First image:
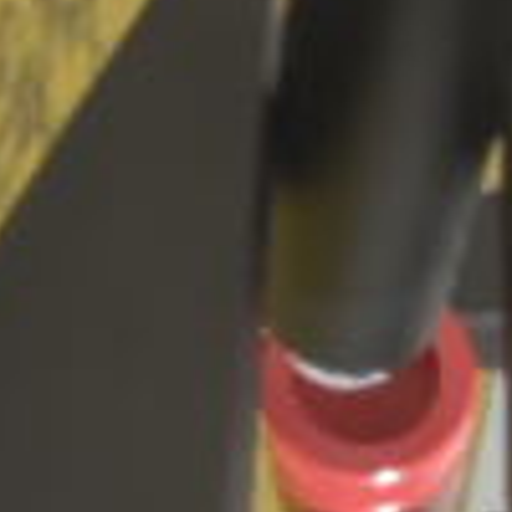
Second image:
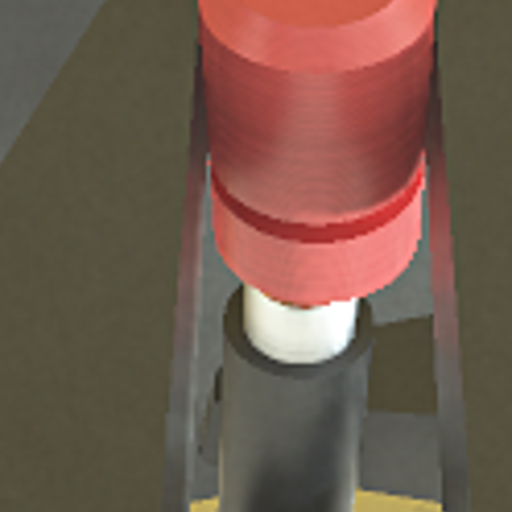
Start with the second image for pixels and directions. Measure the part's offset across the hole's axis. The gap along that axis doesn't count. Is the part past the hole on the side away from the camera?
Yes
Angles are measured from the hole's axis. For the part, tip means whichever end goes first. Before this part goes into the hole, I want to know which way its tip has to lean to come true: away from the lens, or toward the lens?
Toward the lens
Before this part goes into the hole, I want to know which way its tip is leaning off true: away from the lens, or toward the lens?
Away from the lens
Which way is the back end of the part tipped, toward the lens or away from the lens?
Toward the lens
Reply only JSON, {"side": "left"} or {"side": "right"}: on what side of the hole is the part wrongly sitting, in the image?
{"side": "left"}
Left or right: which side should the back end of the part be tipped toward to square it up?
Right
